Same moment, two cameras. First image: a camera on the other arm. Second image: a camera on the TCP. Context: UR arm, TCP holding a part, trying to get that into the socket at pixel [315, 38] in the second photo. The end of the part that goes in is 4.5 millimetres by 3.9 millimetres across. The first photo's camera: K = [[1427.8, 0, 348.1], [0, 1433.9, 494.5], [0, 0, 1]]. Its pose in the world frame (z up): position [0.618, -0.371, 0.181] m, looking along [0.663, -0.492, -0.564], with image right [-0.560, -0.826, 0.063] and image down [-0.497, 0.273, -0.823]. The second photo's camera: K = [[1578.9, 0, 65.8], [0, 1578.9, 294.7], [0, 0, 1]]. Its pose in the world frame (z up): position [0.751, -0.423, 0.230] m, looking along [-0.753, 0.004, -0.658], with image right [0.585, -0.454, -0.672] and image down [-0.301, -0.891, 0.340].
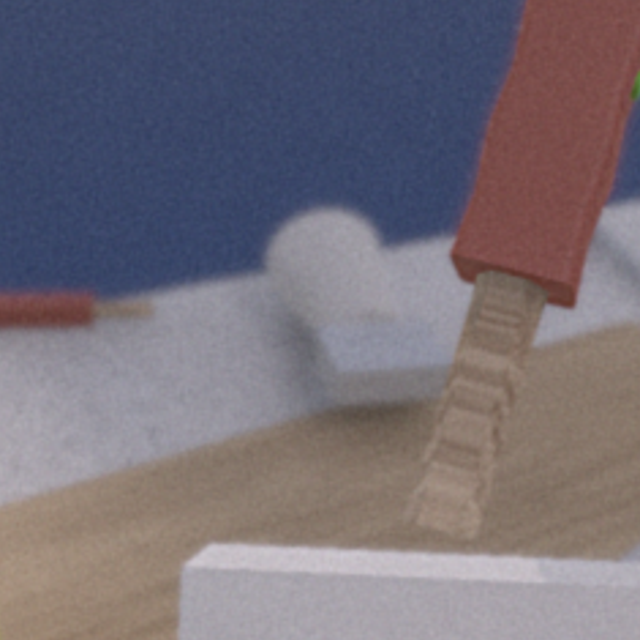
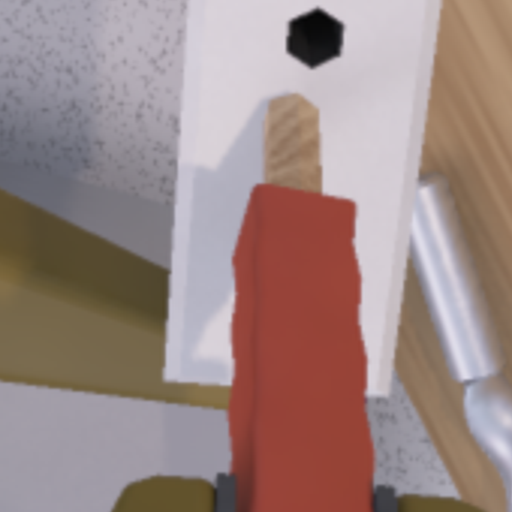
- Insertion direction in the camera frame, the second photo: [0.09, -0.42, 0.90]
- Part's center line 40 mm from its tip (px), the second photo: [298, 478]
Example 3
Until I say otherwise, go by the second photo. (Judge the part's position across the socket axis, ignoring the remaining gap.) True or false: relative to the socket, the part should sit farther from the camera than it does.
False
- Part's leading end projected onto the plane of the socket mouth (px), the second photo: [290, 109]
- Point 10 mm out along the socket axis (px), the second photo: [321, 75]
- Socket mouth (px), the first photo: [341, 550]
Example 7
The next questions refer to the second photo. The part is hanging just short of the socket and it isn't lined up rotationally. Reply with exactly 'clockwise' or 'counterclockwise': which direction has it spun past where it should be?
clockwise
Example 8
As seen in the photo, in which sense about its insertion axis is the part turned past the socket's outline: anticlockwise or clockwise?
clockwise
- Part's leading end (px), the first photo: [438, 530]
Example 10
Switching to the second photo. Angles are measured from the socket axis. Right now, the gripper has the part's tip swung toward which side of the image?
Right
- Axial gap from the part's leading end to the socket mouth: 1.4 mm
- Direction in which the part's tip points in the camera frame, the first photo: [-0.29, 0.96, -0.03]
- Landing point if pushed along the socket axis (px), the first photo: [437, 554]
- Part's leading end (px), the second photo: [290, 114]
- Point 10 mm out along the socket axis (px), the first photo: [349, 388]
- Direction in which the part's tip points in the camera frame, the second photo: [0.10, -0.63, 0.77]
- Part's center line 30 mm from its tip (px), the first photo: [580, 60]
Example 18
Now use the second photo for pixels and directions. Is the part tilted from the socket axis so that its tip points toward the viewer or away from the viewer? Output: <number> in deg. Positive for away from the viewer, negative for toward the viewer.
-14
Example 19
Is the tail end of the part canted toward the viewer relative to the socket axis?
No
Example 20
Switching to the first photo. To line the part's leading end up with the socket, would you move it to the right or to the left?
Left
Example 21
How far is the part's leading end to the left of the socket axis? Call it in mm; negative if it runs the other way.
-5.9
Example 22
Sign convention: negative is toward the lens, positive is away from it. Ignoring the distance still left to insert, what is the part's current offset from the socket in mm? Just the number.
-1.5
